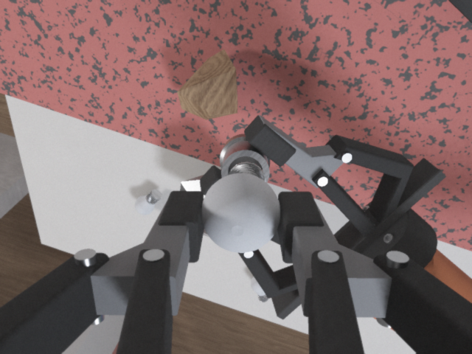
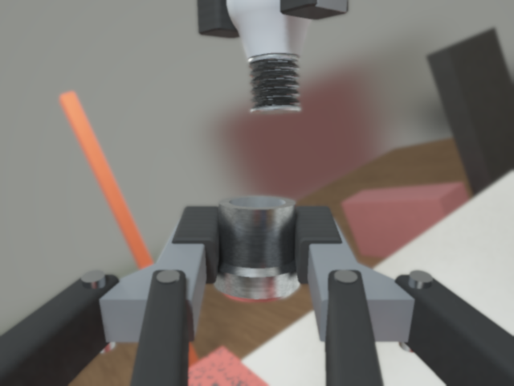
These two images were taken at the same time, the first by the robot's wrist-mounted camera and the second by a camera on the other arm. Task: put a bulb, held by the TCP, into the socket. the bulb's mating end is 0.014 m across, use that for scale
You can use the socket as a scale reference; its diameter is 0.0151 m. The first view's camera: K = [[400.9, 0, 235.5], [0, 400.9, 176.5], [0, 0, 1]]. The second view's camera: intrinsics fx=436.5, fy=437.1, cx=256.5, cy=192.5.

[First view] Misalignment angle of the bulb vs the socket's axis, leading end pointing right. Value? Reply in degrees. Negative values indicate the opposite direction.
4

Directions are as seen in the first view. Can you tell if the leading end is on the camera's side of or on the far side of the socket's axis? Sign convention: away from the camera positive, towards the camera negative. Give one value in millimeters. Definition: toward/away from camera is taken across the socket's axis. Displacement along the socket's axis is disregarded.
-6.1

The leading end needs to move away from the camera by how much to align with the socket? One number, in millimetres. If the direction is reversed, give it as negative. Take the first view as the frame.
6.1
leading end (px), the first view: (247, 179)
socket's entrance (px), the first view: (245, 173)
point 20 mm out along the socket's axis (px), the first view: (245, 190)
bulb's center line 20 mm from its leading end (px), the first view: (243, 200)
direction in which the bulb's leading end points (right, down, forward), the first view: [0.09, -0.34, 0.94]
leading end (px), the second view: (275, 112)
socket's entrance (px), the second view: (257, 201)
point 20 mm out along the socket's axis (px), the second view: (257, 126)
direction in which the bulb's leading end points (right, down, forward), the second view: [0.04, 0.99, 0.10]
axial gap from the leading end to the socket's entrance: 23.6 mm
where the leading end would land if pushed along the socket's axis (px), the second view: (274, 199)
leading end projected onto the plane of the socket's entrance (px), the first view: (246, 159)
